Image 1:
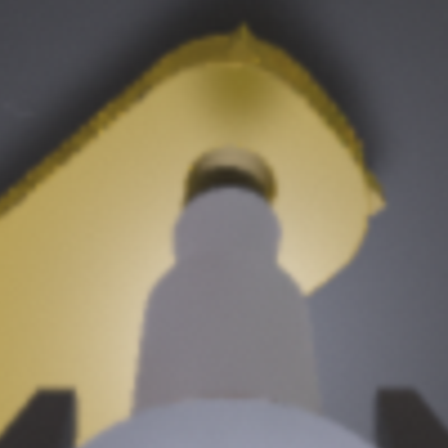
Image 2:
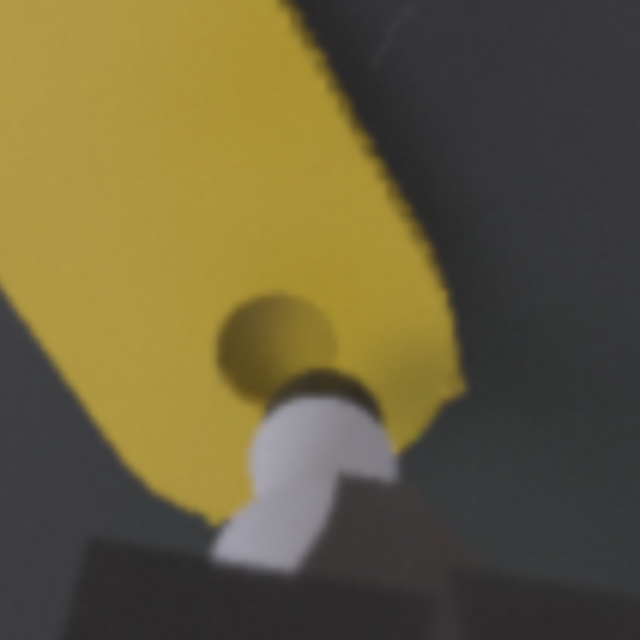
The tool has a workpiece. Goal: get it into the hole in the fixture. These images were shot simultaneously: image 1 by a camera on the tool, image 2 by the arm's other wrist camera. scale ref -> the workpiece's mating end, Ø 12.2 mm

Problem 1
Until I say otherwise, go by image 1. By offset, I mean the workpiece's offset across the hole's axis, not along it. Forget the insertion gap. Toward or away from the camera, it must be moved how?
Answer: Away from the camera
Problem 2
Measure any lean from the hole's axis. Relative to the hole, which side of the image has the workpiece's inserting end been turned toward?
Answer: Left
